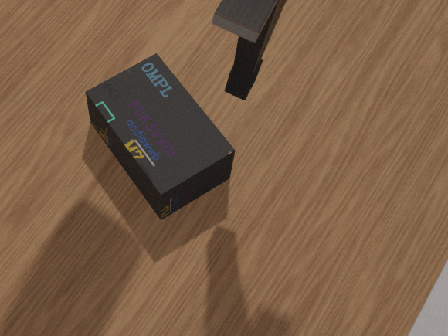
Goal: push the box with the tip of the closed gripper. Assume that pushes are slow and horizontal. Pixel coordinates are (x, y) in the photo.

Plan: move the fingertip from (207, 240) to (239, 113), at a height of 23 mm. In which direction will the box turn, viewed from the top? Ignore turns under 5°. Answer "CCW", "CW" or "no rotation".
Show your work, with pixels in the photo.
In the photo, it goes mostly up.
The center of mass is at (158, 135). Projected to the push's height, it's at (158, 129).
The push's line passes right of the center of mass.
Pushing up, right of the center of mass, turns it counterclockwise.
Answer: CCW
